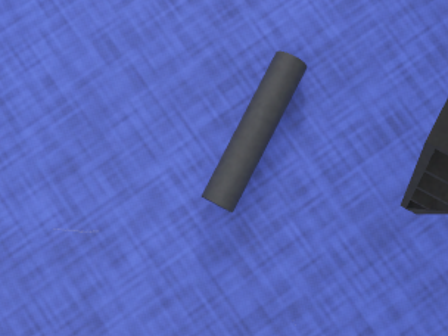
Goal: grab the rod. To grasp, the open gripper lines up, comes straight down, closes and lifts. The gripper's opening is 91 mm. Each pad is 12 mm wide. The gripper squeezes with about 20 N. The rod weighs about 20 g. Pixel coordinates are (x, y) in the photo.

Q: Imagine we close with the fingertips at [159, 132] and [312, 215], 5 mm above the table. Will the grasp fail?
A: No.
